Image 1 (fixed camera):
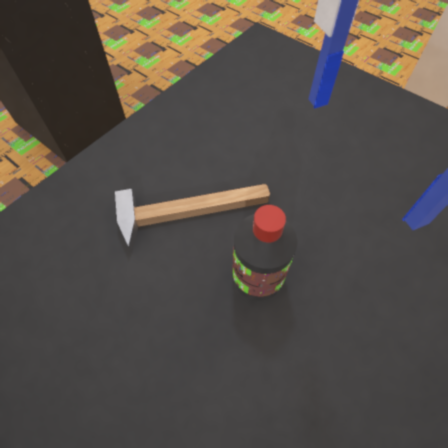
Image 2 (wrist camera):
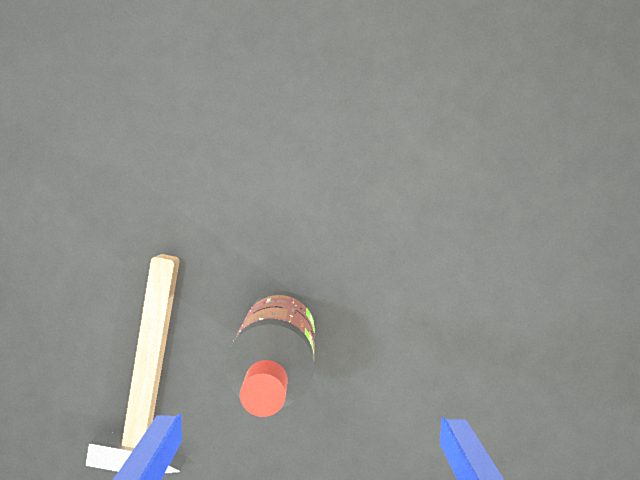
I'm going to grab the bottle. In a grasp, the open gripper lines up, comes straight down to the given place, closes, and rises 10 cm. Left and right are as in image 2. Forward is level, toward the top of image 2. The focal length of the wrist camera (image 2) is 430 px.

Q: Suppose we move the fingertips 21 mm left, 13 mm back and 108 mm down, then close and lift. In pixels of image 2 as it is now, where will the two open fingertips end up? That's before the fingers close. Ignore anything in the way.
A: (201, 349) and (356, 352)

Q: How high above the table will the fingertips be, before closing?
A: 125 mm

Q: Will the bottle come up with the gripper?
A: No
